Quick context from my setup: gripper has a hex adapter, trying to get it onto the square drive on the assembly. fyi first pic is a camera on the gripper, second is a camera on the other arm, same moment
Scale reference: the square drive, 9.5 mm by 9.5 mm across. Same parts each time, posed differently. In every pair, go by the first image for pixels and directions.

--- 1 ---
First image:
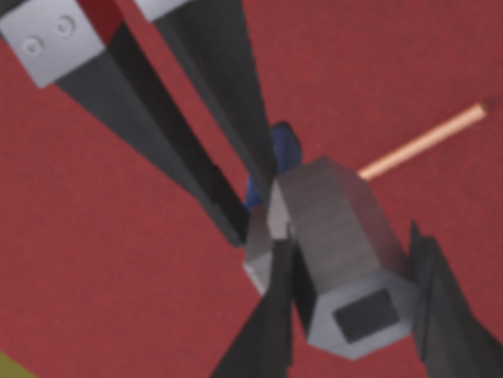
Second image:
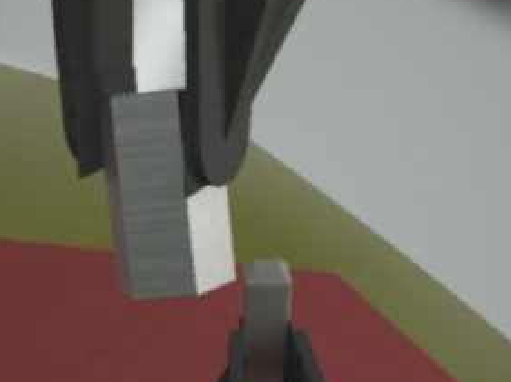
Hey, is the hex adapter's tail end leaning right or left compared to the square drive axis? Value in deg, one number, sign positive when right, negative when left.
13
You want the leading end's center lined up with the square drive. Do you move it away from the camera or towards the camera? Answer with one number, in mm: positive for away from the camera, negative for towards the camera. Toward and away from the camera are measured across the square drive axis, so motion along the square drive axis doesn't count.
20.4
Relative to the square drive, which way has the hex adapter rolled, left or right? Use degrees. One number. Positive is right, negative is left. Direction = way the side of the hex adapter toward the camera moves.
5
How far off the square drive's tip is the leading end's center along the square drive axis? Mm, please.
3.3 mm

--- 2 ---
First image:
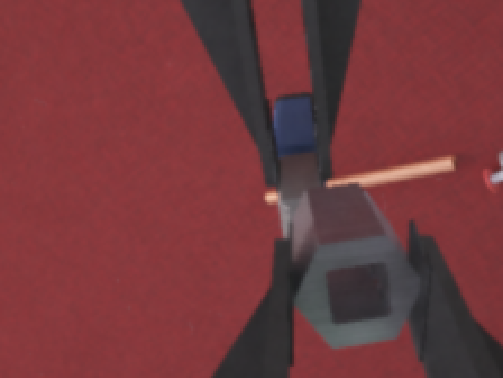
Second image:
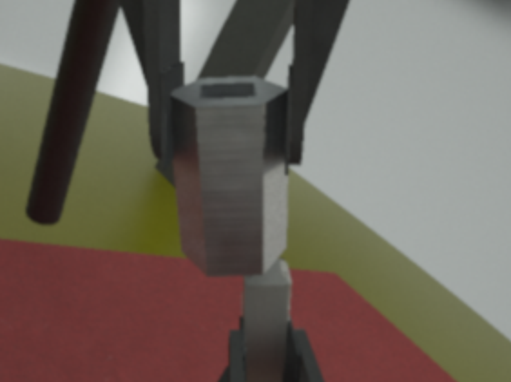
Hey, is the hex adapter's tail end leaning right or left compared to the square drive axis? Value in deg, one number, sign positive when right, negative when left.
2
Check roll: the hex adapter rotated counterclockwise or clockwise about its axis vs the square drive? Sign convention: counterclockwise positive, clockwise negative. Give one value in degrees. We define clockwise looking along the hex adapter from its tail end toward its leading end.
0
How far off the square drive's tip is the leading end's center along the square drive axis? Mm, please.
2.8 mm
